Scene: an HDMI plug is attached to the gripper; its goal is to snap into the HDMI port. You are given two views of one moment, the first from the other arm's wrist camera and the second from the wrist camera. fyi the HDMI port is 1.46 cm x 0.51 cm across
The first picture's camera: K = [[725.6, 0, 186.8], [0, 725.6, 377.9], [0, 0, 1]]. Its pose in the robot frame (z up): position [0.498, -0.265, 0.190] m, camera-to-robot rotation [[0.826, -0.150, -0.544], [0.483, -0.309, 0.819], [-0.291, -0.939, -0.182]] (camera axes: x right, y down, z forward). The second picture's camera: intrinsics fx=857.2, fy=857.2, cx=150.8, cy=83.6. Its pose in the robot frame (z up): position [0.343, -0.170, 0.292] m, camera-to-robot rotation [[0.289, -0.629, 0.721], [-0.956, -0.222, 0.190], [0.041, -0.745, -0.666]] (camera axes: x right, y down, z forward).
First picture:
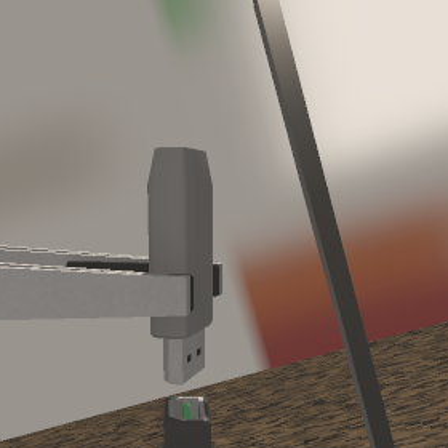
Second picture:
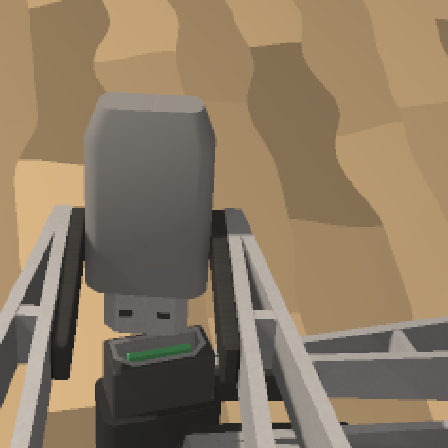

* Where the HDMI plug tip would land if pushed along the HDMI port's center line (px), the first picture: (183, 404)
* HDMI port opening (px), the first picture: (186, 407)
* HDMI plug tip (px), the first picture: (183, 375)
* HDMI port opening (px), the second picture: (159, 347)
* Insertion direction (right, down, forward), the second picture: [-0.02, 0.91, 0.42]
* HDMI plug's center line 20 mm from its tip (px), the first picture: (182, 272)

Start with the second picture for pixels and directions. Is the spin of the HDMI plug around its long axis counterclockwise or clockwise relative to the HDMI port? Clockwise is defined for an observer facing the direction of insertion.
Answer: Clockwise

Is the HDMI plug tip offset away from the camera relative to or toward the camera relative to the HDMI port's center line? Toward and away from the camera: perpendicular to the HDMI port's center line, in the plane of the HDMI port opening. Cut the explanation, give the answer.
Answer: Toward

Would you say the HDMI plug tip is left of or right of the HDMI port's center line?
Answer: Left

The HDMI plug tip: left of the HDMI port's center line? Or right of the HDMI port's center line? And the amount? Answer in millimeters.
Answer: 2.4 mm left
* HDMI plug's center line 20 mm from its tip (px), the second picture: (147, 226)
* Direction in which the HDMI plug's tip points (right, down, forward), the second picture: [-0.02, 0.91, 0.42]
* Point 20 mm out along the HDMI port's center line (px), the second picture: (161, 251)
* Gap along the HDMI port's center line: 5.7 mm
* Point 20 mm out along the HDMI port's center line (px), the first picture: (186, 304)
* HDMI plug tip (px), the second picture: (145, 325)
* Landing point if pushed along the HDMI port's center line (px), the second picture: (144, 352)
